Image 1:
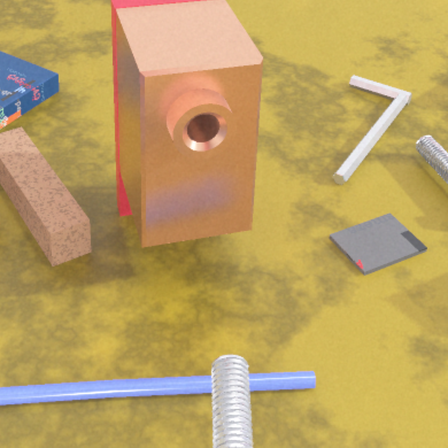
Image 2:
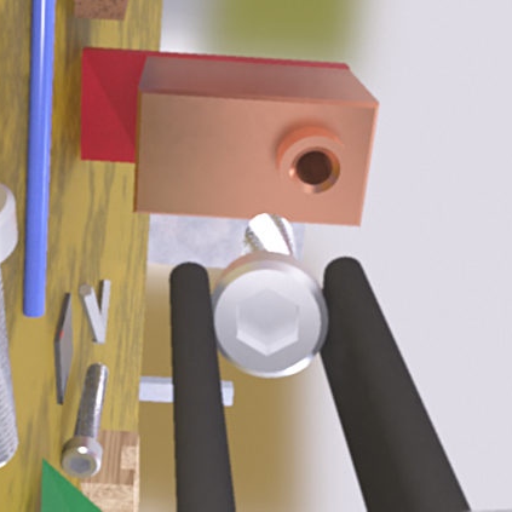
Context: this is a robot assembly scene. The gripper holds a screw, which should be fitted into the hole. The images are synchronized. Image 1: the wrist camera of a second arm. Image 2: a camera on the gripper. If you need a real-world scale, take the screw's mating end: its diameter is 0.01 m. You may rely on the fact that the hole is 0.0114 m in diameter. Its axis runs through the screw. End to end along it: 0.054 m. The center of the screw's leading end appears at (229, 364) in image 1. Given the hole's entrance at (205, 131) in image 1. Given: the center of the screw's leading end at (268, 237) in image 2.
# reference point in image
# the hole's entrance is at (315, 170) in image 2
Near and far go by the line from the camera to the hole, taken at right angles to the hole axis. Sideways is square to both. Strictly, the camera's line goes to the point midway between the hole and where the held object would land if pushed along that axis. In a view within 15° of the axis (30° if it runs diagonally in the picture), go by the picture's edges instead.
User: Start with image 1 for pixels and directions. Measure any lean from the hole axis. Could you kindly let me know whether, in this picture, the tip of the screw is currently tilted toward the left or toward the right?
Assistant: The tip is tilted toward the right.
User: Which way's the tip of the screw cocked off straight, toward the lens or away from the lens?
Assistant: Toward
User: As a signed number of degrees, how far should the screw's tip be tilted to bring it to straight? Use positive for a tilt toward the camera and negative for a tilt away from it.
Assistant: -2.4°
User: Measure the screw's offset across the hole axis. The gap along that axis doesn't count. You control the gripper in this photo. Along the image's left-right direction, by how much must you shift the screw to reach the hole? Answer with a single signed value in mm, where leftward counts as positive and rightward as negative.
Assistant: -18.9 mm
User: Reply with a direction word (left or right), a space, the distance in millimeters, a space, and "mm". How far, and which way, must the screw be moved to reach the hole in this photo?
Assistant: right 18.9 mm
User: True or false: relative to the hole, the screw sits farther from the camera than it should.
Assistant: True
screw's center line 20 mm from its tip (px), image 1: (232, 437)
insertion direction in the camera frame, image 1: [-0.25, -0.46, 0.85]
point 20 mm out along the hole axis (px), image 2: (326, 195)
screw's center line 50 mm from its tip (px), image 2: (267, 313)
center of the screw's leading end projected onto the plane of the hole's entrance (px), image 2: (244, 127)
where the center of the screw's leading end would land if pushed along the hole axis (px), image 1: (168, 191)
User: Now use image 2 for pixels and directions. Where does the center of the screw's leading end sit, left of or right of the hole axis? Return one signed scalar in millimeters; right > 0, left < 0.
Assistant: -15.8
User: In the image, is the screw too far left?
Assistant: Yes
